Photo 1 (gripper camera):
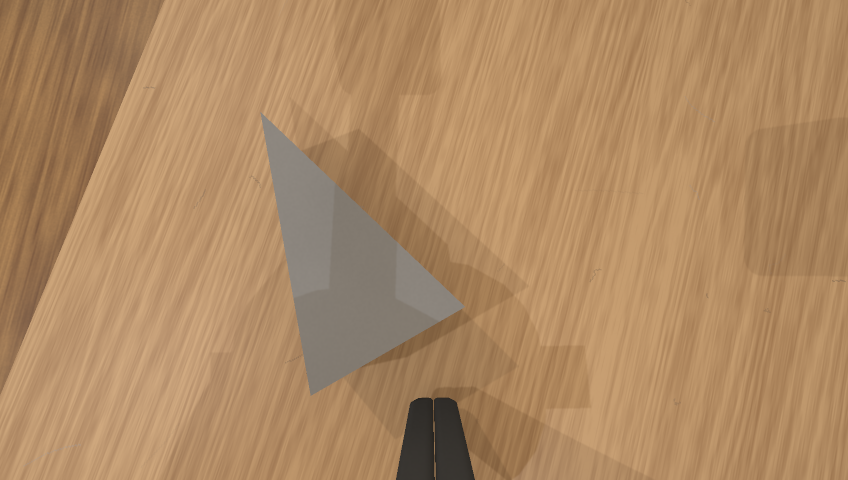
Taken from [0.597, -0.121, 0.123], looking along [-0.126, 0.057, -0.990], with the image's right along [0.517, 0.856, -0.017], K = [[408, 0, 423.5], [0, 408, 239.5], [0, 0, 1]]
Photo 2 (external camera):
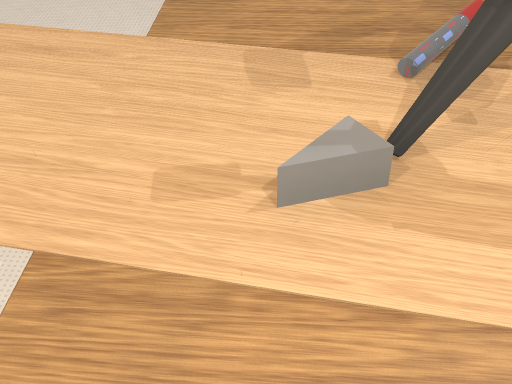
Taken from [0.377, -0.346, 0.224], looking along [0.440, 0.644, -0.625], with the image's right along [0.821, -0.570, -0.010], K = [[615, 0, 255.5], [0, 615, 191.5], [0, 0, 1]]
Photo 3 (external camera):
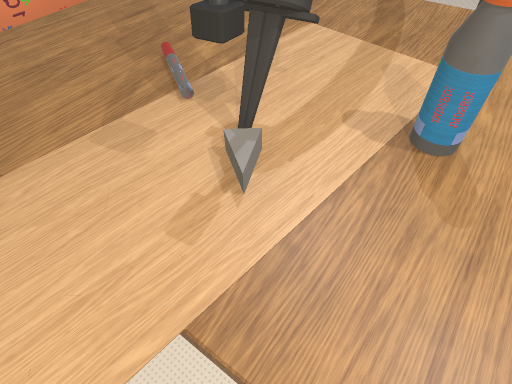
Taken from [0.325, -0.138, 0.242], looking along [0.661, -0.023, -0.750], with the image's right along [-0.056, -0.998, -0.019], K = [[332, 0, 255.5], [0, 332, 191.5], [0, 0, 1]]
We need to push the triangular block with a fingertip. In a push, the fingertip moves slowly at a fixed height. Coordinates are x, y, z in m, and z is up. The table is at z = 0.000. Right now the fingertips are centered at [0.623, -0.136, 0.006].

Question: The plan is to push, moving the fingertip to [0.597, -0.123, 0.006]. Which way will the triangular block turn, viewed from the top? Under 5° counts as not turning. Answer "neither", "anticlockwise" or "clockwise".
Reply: anticlockwise

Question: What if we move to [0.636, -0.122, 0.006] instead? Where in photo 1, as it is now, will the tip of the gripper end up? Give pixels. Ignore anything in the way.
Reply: [501, 421]
